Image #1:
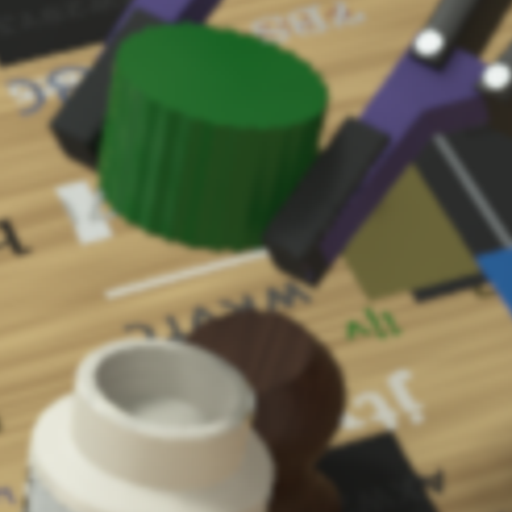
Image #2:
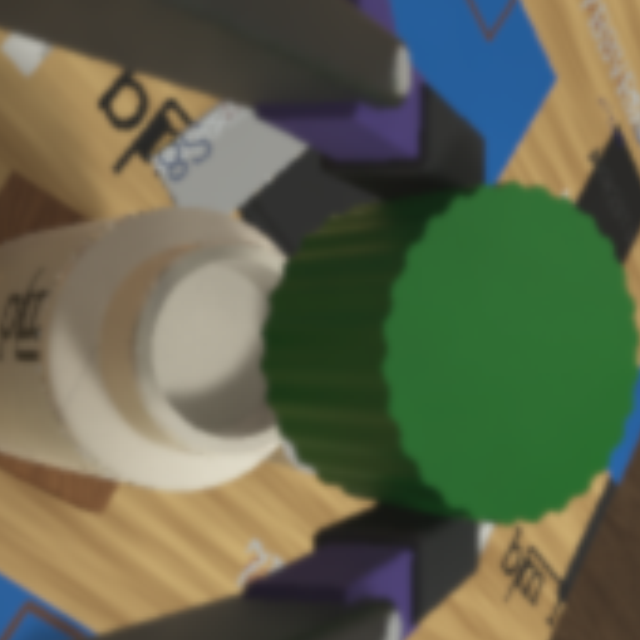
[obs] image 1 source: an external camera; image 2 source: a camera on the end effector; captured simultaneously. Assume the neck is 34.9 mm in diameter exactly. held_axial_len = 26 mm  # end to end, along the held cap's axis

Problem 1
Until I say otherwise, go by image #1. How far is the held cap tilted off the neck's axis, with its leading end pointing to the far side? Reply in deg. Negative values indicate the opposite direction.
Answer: 0

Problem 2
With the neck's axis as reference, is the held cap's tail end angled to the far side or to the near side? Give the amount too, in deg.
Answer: 0°
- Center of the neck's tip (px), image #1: [166, 385]
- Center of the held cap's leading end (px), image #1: [201, 197]
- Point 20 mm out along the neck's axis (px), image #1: [182, 299]
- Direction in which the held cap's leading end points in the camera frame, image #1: [-0.24, 0.77, 0.59]
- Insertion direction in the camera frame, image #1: [-0.24, 0.77, 0.59]
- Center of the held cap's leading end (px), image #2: [394, 351]
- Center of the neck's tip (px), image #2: [238, 348]
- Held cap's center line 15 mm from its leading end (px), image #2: [465, 351]
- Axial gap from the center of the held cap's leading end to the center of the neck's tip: 42.5 mm
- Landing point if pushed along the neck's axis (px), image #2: [238, 348]
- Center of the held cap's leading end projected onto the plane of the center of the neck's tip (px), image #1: [166, 385]

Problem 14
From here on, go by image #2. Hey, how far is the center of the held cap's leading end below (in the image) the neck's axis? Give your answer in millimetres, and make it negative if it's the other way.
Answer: 0.0
